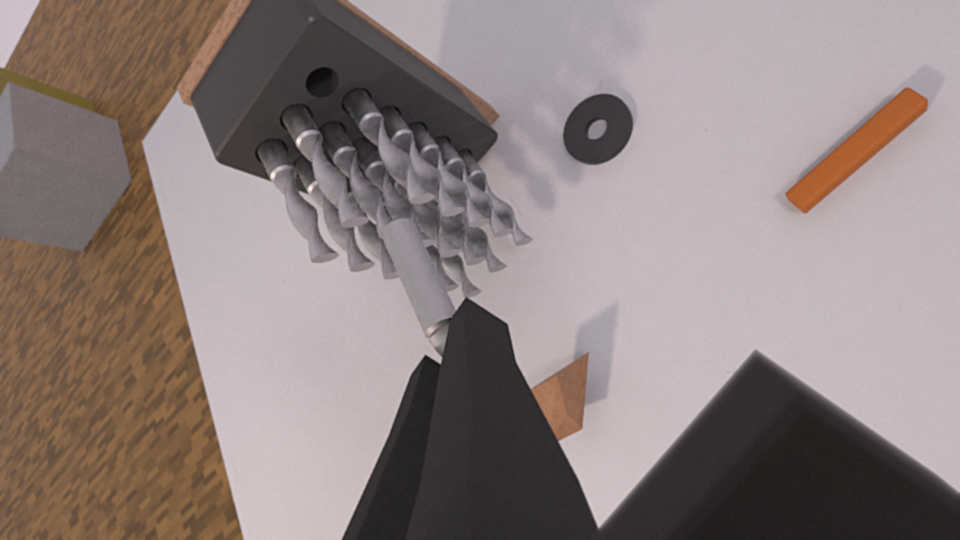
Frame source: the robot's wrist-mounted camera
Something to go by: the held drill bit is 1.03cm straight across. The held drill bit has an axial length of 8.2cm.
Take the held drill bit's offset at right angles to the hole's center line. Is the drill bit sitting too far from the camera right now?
No
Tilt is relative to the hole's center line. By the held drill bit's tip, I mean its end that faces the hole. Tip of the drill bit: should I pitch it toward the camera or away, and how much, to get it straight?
Away, 3.0°
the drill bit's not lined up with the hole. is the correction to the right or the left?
to the right
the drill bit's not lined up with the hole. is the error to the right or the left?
to the left
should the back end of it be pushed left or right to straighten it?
right
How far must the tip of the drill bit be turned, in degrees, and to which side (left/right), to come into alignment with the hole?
5.8 degrees, left
